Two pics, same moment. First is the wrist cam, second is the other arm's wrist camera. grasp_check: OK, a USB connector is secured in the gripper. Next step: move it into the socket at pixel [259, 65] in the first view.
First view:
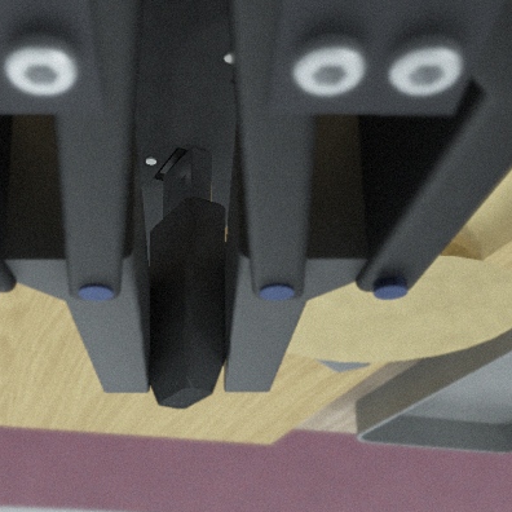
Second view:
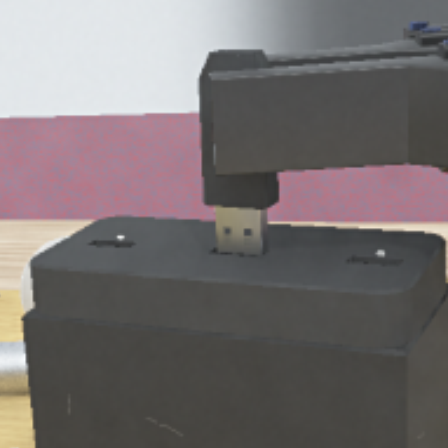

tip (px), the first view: (187, 164)
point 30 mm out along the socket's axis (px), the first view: (264, 228)
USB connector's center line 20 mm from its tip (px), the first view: (186, 256)
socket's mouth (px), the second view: (374, 260)
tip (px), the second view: (242, 252)
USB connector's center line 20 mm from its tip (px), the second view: (239, 170)
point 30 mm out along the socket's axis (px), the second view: (373, 132)
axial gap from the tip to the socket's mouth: 0.5 mm
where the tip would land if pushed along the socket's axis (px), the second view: (242, 254)
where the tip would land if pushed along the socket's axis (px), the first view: (187, 161)

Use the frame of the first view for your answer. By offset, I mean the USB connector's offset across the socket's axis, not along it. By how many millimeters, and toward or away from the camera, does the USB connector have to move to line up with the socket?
29.1 mm toward the camera.

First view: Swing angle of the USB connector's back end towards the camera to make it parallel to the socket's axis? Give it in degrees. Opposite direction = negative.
-1

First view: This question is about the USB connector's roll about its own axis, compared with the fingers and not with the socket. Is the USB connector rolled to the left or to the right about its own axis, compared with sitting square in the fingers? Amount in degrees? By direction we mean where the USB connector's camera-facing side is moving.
28° right

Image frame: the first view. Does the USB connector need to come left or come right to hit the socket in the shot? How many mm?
Right, 13.1 mm

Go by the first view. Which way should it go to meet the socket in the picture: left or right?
Right

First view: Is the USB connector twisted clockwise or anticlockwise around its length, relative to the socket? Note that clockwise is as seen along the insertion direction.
clockwise

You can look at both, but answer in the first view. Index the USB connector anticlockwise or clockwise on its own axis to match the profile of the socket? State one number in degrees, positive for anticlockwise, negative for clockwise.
4

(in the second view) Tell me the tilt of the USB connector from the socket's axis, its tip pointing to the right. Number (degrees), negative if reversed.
-1

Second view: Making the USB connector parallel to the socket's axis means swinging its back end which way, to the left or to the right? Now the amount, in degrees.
1° left
